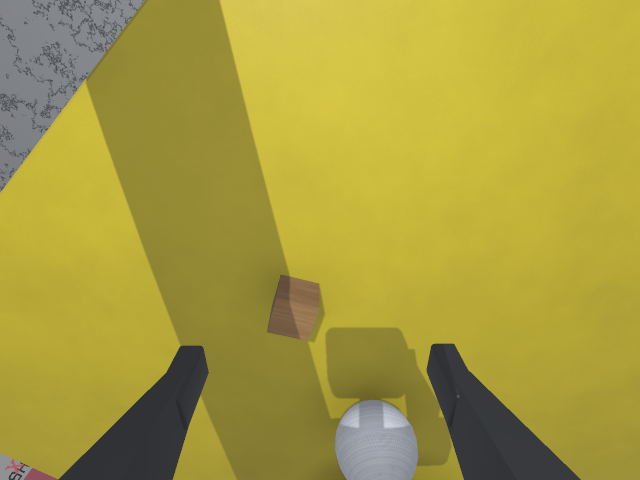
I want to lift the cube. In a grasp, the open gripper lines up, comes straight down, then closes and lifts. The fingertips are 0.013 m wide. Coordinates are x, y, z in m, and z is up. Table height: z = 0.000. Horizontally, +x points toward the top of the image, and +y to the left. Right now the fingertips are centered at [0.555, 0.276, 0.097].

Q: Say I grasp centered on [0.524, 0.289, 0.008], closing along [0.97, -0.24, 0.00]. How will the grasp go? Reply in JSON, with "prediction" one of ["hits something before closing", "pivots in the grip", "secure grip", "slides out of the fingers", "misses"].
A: {"prediction": "secure grip"}
